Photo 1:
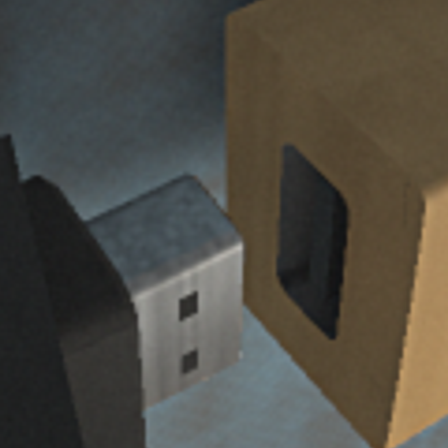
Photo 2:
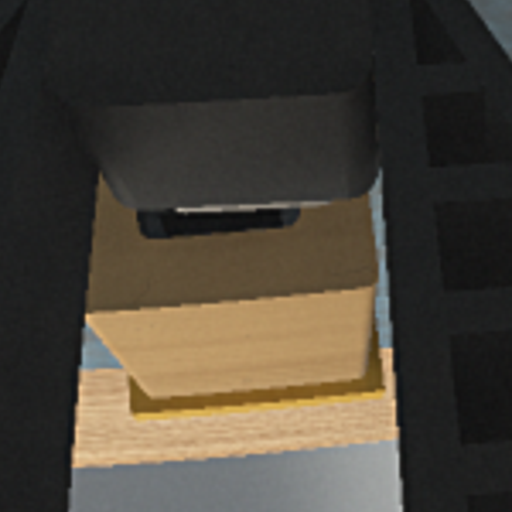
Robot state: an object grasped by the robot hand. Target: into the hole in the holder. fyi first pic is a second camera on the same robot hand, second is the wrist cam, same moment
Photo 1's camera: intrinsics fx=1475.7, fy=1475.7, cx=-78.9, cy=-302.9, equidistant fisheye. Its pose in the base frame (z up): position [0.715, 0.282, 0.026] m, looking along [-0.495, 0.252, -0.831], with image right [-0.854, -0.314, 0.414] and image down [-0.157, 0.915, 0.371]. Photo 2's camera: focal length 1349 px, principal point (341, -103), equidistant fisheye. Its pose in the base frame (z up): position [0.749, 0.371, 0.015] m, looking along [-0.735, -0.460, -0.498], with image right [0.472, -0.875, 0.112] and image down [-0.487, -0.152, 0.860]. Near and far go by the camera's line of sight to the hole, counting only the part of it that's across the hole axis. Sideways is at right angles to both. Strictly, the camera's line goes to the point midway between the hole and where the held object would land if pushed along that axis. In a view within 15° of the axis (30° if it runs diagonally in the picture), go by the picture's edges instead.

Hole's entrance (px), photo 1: (310, 245)
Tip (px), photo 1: (217, 269)
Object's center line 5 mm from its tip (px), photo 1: (138, 309)
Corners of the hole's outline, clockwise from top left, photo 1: (282, 134), (350, 201), (335, 347), (275, 282)
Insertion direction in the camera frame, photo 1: [0.90, -0.29, 0.32]
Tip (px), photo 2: (253, 174)
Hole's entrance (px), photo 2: (216, 196)
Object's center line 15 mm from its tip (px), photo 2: (231, 100)
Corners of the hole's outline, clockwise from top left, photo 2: (134, 167), (293, 152), (301, 225), (138, 240)
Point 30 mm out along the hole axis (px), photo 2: (178, 54)
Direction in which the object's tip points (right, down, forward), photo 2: [0.04, 0.52, 0.85]
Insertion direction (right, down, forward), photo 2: [0.00, 0.50, 0.87]
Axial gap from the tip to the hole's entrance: 7 mm
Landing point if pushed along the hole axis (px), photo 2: (258, 201)
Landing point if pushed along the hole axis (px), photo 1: (321, 215)

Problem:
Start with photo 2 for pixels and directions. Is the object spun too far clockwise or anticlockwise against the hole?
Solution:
clockwise

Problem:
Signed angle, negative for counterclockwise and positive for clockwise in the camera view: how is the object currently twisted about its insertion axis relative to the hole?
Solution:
3.6°

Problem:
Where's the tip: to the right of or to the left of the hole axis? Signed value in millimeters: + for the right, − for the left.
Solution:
3

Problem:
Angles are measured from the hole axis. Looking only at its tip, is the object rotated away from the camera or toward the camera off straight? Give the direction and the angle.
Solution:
Toward the camera, 2.1°

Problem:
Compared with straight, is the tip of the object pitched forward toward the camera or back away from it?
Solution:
The tip is pitched forward toward the camera.

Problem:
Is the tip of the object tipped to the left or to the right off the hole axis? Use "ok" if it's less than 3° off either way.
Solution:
ok

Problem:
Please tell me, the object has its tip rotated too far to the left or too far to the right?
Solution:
Too far to the right.

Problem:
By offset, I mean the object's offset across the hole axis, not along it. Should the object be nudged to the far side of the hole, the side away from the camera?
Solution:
Yes

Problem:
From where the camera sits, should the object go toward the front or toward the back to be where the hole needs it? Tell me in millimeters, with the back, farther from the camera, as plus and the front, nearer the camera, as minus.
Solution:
+1 mm

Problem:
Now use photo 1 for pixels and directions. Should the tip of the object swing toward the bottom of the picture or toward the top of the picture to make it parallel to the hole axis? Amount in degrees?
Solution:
0.0°
